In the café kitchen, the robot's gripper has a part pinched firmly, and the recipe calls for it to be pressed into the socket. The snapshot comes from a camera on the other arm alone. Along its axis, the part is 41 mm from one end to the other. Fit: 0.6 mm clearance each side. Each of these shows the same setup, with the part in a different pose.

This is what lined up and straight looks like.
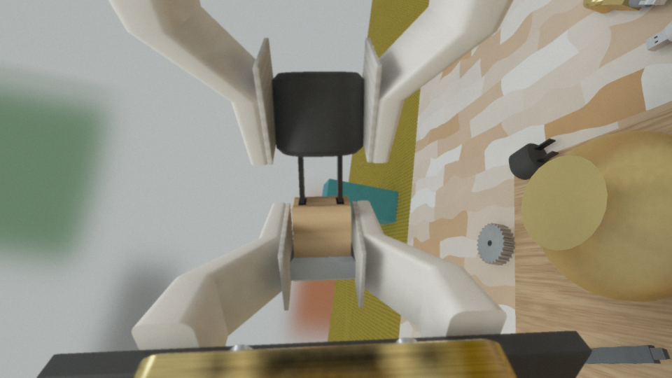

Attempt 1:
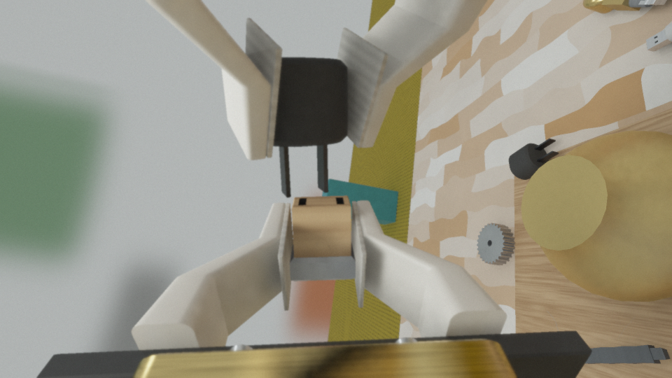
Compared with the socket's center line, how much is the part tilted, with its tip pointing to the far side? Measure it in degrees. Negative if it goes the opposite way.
0
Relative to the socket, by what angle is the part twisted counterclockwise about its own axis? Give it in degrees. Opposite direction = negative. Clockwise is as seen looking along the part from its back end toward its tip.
+20
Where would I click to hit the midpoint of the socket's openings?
(321, 201)
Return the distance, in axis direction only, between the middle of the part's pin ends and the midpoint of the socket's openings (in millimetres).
3.6 mm

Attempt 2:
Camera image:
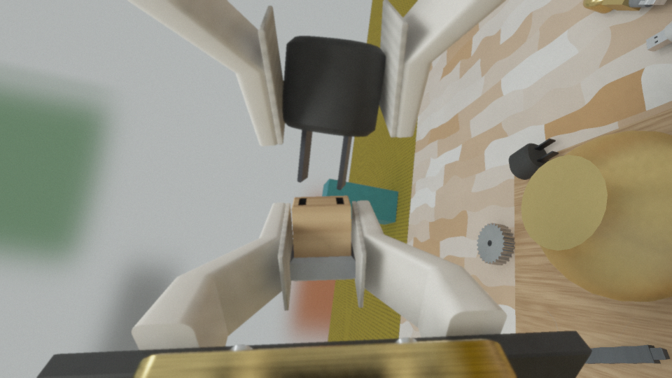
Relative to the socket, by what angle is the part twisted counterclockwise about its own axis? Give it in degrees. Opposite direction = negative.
-16
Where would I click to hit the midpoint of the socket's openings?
(321, 201)
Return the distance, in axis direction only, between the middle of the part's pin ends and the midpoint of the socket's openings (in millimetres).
7.7 mm

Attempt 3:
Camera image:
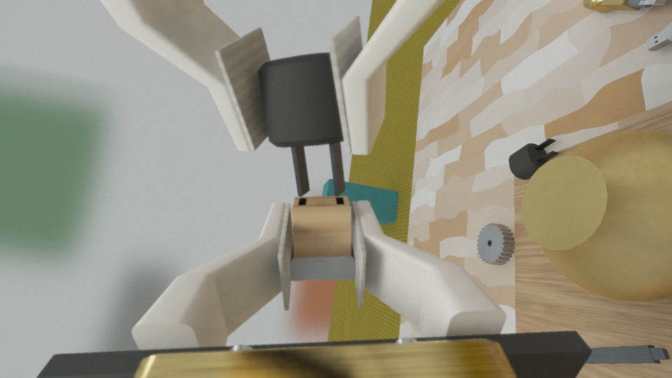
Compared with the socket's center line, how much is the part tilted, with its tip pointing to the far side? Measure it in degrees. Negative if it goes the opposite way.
-2
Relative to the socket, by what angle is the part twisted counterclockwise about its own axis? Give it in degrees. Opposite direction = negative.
-22
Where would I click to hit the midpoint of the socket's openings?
(321, 201)
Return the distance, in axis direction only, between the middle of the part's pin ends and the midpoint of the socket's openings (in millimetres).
3.9 mm
